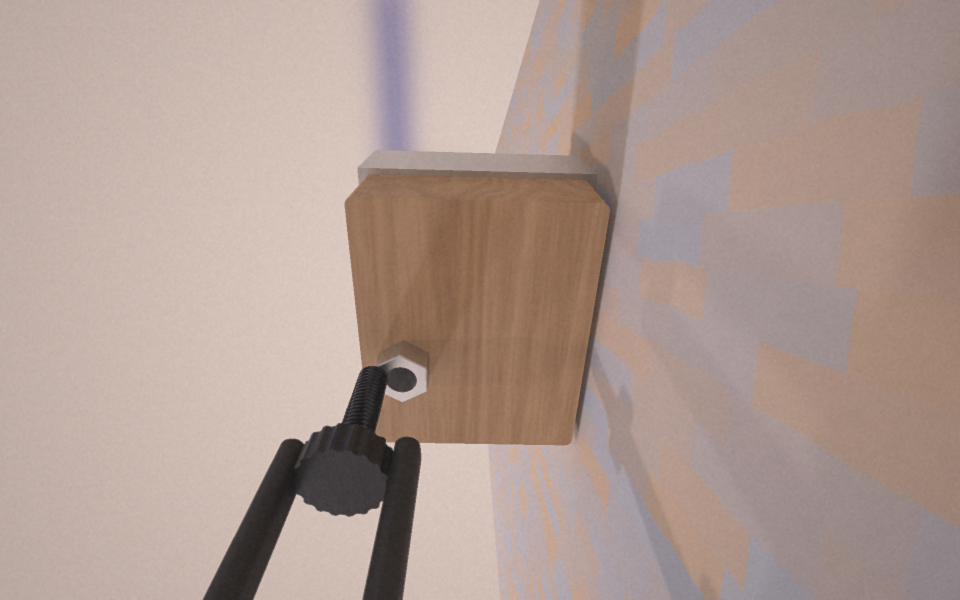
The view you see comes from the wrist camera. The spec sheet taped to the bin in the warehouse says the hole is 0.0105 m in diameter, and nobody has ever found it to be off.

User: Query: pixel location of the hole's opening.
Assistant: (401, 379)
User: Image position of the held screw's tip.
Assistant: (373, 377)
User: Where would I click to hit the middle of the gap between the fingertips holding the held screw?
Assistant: (353, 448)
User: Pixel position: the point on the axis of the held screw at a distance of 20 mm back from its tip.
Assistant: (360, 419)
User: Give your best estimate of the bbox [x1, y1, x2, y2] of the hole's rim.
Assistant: [385, 367, 416, 392]
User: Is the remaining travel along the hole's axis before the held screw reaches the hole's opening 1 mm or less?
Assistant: yes
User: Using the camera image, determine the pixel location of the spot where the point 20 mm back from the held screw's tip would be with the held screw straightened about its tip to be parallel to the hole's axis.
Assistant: (360, 419)
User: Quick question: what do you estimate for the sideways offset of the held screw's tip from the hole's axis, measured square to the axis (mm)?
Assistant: 9.0
